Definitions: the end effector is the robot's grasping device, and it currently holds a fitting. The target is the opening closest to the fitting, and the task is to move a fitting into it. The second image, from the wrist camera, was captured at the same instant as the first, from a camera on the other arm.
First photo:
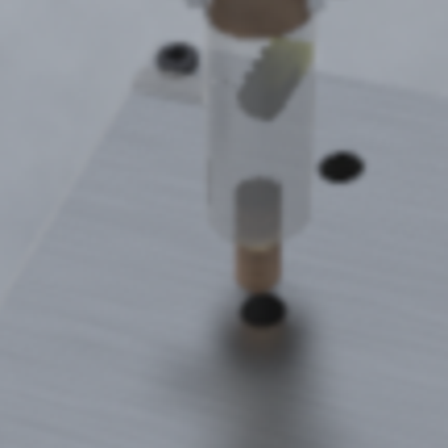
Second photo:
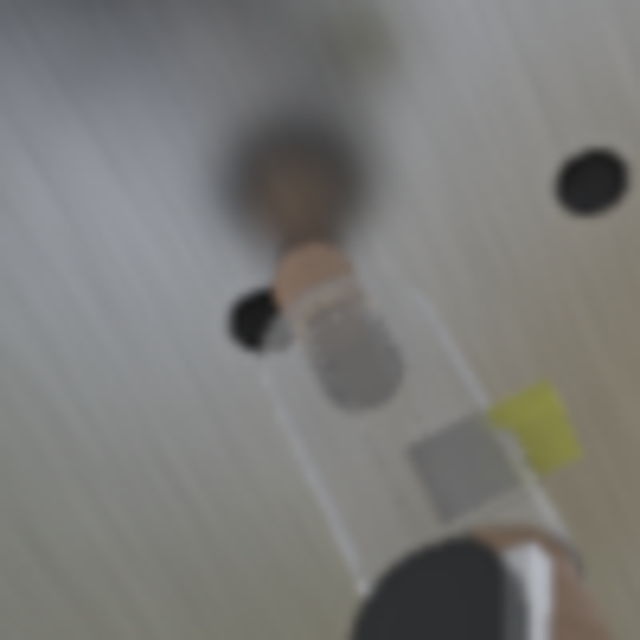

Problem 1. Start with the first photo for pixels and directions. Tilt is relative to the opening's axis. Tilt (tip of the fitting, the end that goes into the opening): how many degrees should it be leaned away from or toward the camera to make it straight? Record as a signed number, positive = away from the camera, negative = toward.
6°
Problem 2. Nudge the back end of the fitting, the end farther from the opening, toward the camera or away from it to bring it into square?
Toward the camera
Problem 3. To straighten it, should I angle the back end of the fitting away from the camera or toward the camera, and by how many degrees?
Toward the camera, 6 degrees
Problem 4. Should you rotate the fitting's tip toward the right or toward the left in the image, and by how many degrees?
Toward the right, 2°
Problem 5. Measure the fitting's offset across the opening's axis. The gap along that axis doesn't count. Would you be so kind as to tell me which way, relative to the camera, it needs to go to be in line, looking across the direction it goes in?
Toward the camera
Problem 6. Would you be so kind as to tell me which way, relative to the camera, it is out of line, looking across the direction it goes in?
Away from the camera
